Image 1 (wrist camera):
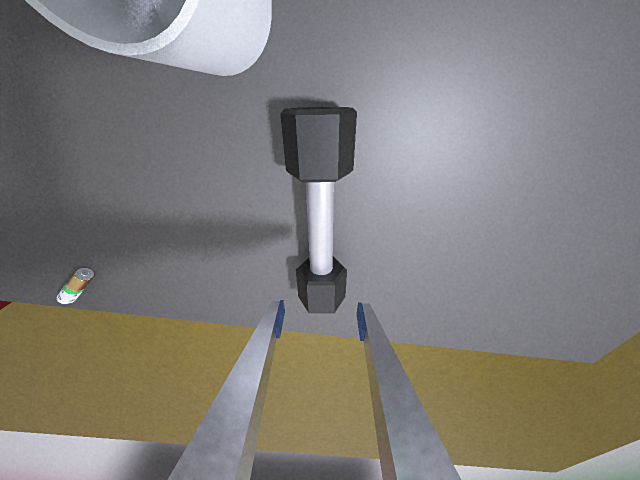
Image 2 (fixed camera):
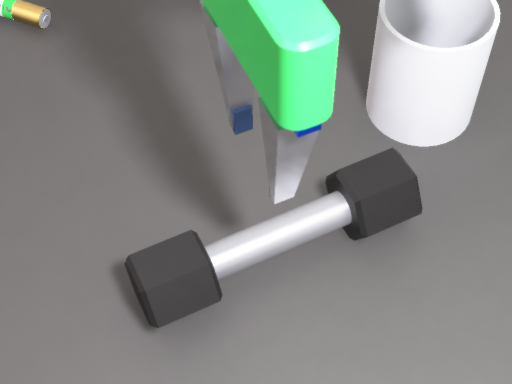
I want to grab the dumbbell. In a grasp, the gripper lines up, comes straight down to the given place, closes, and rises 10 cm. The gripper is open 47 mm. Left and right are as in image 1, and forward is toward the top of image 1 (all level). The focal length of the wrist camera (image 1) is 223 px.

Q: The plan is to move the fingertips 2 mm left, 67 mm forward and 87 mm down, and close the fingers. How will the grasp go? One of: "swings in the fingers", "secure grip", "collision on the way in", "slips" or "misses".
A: collision on the way in
